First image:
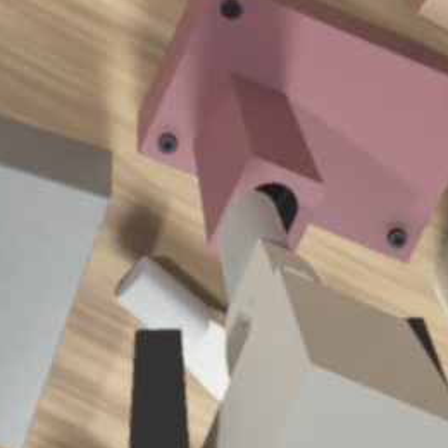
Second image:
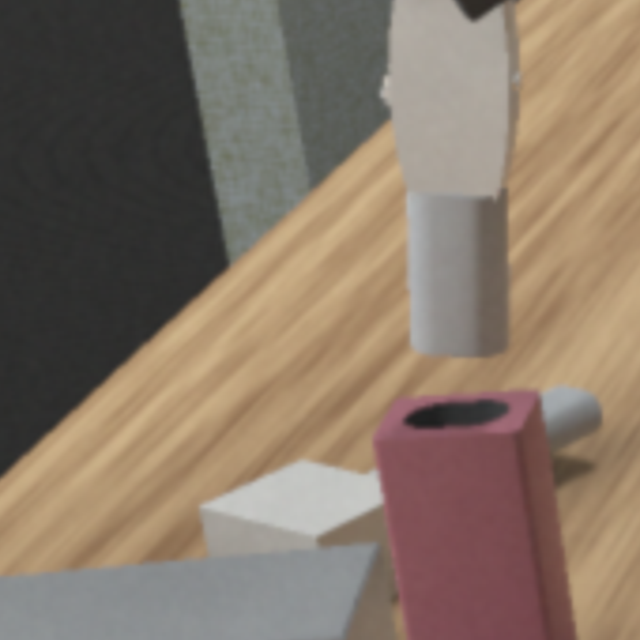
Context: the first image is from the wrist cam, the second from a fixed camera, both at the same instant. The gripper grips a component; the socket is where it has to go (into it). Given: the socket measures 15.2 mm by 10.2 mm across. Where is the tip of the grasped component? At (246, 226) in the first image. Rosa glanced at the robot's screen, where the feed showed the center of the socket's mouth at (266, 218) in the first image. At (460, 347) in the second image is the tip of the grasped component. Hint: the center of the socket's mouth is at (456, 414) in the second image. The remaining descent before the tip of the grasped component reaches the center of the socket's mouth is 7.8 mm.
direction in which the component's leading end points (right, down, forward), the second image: [0.00, 0.94, 0.34]
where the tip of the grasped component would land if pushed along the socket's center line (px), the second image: (469, 399)

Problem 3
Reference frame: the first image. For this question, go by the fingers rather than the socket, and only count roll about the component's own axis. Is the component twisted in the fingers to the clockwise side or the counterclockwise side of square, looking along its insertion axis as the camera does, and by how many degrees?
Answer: the clockwise side, 26 degrees
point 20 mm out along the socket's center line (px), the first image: (282, 277)
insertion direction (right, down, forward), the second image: [0.12, 0.92, 0.38]

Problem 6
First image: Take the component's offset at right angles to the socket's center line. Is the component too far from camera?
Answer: No

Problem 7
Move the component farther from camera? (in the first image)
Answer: Yes
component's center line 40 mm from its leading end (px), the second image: (454, 64)
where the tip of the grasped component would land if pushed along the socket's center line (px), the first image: (242, 205)

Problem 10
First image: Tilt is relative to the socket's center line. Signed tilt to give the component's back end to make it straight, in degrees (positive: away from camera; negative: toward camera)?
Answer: +8°

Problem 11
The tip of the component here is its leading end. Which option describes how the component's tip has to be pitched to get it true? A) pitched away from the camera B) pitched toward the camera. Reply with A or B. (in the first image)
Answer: B
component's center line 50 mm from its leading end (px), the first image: (287, 371)
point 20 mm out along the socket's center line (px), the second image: (434, 278)

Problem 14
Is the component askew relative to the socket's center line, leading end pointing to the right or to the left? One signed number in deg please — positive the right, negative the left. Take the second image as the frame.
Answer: -8

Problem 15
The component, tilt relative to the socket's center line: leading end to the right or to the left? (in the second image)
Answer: left

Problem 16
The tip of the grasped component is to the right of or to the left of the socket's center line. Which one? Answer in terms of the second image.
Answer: right
